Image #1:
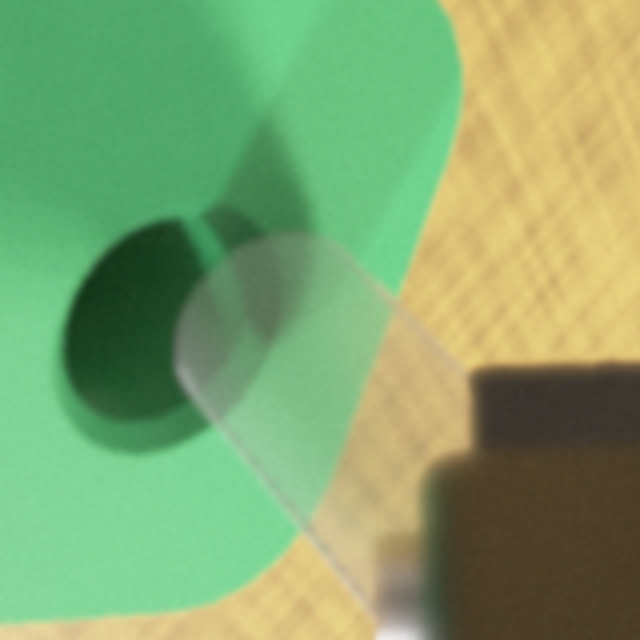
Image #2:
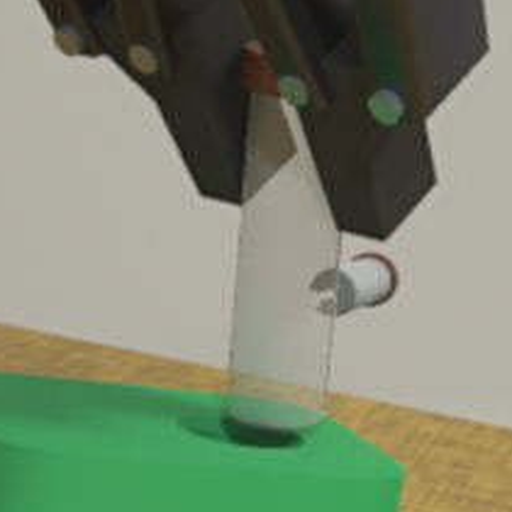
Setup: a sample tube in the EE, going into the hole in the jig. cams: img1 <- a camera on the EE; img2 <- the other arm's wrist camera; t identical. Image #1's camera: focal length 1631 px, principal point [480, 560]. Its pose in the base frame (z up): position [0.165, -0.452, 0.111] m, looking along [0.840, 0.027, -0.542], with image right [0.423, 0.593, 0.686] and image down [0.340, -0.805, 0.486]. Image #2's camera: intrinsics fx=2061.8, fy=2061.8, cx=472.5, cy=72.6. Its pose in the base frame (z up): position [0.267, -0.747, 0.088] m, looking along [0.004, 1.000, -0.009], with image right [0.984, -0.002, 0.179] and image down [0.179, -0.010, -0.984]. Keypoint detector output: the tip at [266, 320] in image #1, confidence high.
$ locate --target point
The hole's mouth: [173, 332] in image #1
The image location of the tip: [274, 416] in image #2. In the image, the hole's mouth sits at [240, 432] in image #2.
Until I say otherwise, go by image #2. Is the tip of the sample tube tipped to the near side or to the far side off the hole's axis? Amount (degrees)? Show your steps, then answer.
If it were straight, the sample tube would be seen about 79° from end-on
It's seen about 69° from end-on
Its back end leans 79 - 69 = 10° to the near side, so its tip points to the far side
Answer: Far side, 10 degrees

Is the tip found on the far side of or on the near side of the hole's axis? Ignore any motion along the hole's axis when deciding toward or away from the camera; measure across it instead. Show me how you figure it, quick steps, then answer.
Image #2: tip at [274, 416], hole at [240, 432]
Image #1: tip at [266, 320], hole at [173, 332]
Let g be the gap along the axis, d the offset away from image #2's camera, and s the offset to the right in image #2
s ≈ 4.5 mm
In image #2 it looks 3.1 mm out along the axis: 0.98 g + 0.2 d = 3.1
In image #1 it looks -4.5 mm across the axis (down is positive): -1.0 d - 0.03 s = -4.5
Solving: g = 2.3 mm, d = 4.4 mm
Answer: Far side

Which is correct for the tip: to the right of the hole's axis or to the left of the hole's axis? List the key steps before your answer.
Tip at [274, 416], hole at [240, 432]
Gap along the axis ≈ 2.3 mm
Pushed straight in, it lands at [271, 431]
Its miss has a component of 30.9 px right
Scale that way ≈ 6.86 px/mm
Offset = 30.9 / 6.86 = 4.5 mm
Answer: Right

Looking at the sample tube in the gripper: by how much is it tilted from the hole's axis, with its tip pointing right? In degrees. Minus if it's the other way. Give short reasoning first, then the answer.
Tip at [274, 416]
30 mm back along its center line: [292, 219]
If it were straight, that would be at [310, 215]
The difference has a component of 17.6 px left
At about 6.87 px/mm, that's 17.6 / 6.87 = 2.6 mm
Its back end leans asin(2.6 / 30) = 5° that way, so its tip points right
Answer: 5
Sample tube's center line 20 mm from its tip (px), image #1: [412, 481]
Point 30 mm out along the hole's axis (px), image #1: [470, 542]
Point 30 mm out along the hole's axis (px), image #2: [277, 228]
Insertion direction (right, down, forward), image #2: [-0.18, 0.98, 0.01]
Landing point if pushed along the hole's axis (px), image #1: [246, 307]
